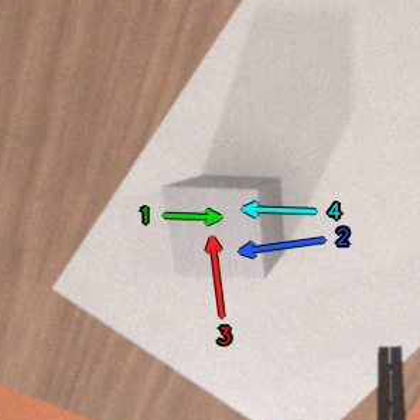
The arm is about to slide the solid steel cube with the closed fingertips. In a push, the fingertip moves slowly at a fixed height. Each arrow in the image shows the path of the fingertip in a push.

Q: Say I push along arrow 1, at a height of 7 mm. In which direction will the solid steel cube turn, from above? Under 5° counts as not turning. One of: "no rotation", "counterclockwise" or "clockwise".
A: no rotation
